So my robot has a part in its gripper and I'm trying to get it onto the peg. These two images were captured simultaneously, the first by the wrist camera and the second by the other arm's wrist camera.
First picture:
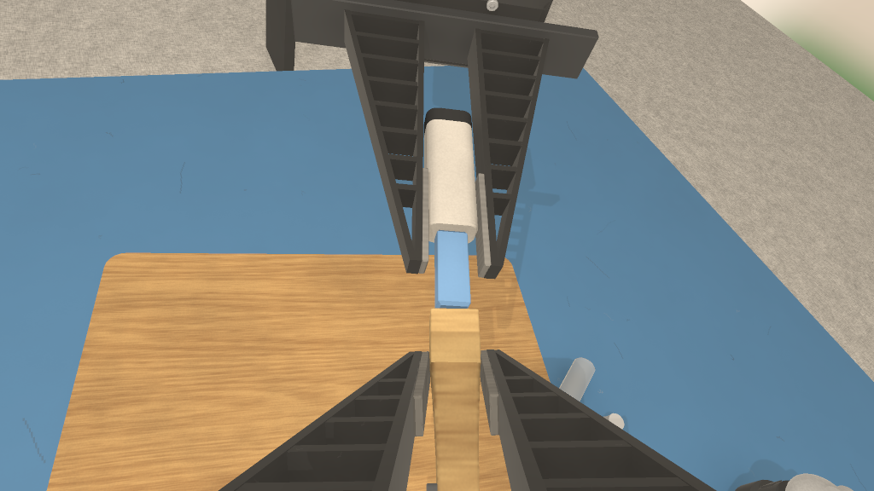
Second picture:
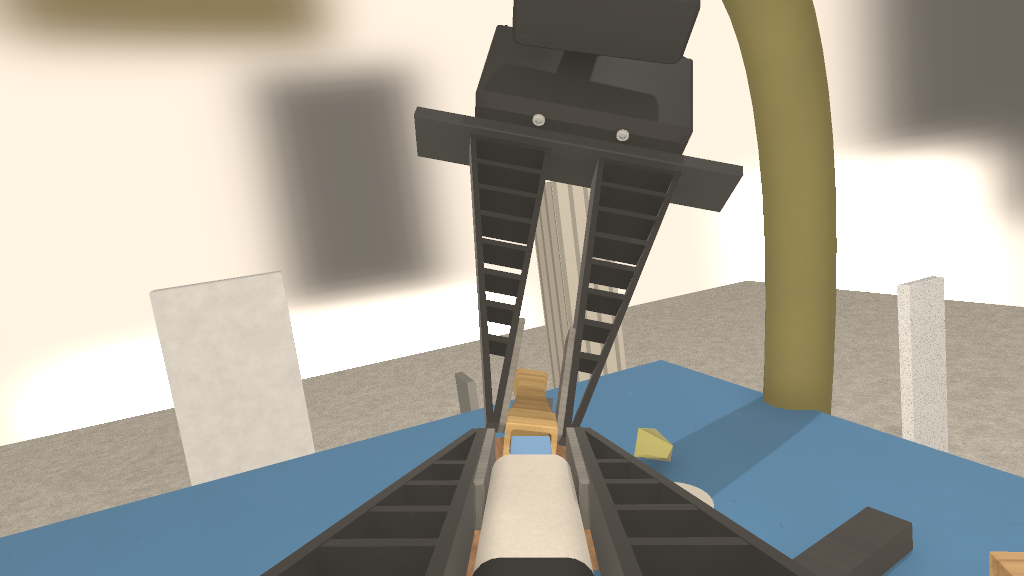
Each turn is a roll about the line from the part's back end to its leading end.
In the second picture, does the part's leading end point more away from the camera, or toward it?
toward
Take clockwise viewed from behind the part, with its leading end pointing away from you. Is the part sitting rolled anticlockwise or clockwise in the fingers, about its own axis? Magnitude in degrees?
clockwise, 5°
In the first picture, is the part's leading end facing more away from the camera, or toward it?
away
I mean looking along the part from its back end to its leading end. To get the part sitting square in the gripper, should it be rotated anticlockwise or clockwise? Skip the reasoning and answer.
anticlockwise
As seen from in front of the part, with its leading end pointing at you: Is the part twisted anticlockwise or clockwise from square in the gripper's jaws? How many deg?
anticlockwise, 5°
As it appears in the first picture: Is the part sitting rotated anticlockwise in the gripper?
no
